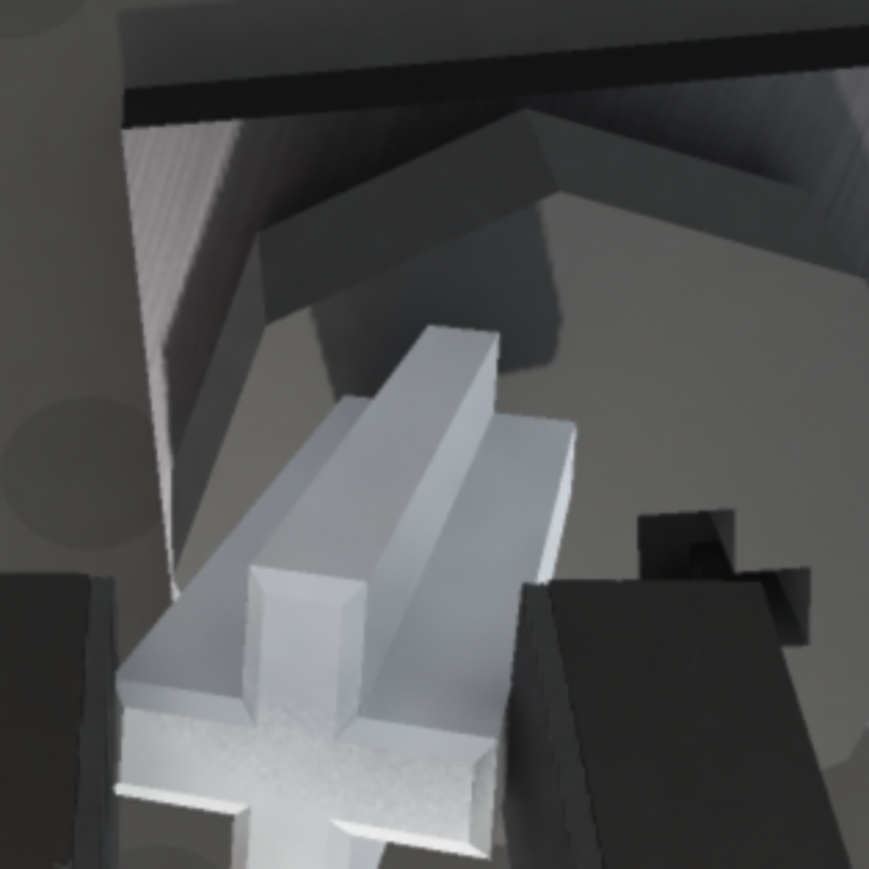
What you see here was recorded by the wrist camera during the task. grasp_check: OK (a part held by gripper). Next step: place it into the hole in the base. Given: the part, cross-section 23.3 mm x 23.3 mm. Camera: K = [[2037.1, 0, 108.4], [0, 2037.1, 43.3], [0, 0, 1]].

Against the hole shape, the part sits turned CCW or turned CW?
CW
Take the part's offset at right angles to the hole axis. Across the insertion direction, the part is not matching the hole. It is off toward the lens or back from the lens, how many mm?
Toward the lens, 32.9 mm.
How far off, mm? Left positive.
17.2 mm
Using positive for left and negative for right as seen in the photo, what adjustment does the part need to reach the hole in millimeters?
-17.2 mm
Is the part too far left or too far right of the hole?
left
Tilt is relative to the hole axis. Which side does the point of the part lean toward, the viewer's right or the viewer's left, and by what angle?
The viewer's right, 7°
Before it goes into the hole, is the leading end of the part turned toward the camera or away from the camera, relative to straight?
away
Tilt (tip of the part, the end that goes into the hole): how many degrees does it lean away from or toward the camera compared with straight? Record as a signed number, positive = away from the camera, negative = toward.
23°
